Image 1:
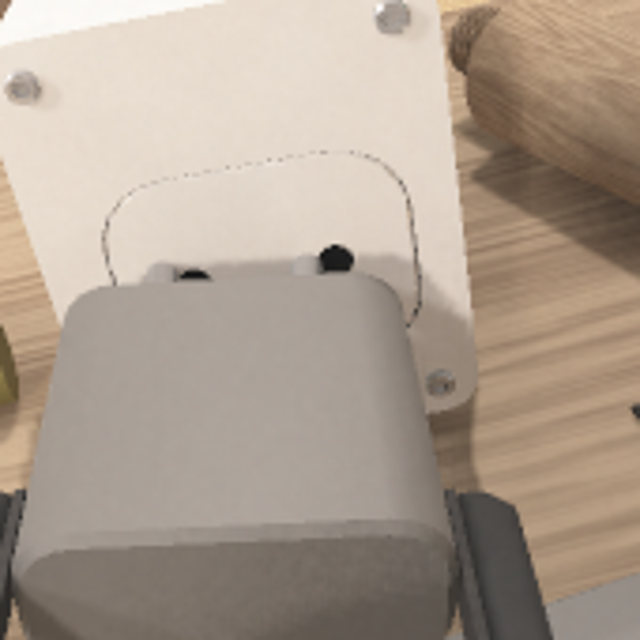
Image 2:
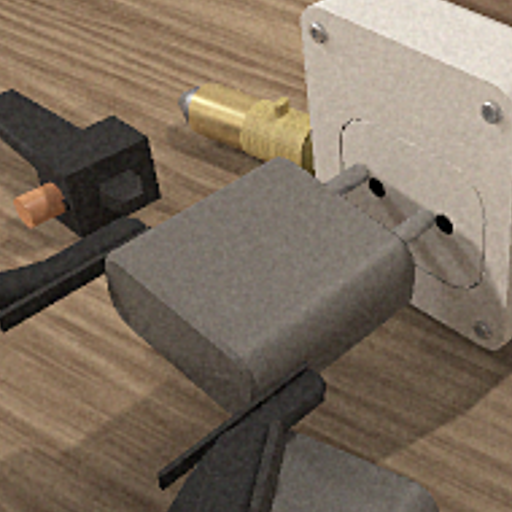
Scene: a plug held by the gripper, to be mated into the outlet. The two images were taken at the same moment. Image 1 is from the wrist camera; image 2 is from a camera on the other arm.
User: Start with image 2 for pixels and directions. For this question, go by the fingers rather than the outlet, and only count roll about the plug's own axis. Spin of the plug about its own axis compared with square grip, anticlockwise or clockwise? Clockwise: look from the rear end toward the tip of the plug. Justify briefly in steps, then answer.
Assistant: Across its tip, its midline runs from (355, 166) to (436, 221)
Square in the fingers, that would run from (355, 163) to (436, 224)
So it's rolled about 3° anticlockwise
=> Anticlockwise
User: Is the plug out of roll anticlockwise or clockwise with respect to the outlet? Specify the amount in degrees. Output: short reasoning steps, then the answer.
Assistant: Across its tip, its midline runs from (355, 166) to (436, 221)
Matched to the outlet, that would run from (355, 172) to (437, 215)
So it's rolled about 8° clockwise
=> 8° clockwise
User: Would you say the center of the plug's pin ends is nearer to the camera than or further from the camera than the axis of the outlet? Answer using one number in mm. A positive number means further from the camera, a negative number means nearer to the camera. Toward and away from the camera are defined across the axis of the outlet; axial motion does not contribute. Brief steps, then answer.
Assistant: Image 2: tip at (395, 193), outlet at (409, 205)
Image 1: tip at (234, 269), outlet at (264, 272)
Let g be the gap along the axis, d the offset away from image 2's camera, and s the offset downward in image 2
s ≈ -3.8 mm
In image 2 it looks 1.1 mm out along the axis: 0.81 g + 0.58 d + 0.01 s = 1.1
In image 1 it looks -4.1 mm across the axis (right is positive): -0.55 d + 0.84 s = -4.1
Solving: g = 0.2 mm, d = 1.7 mm
=> 1.7
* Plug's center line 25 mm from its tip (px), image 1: (234, 388)
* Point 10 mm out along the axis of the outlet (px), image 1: (266, 315)
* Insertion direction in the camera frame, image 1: [0.00, -0.55, 0.83]
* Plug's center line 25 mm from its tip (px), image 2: (308, 251)
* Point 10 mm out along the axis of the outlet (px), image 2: (376, 228)
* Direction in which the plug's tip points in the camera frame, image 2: [0.62, -0.49, 0.61]
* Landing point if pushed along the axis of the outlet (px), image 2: (396, 193)
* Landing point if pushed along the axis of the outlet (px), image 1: (234, 269)
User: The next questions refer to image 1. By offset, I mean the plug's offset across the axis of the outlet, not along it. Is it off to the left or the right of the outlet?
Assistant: left
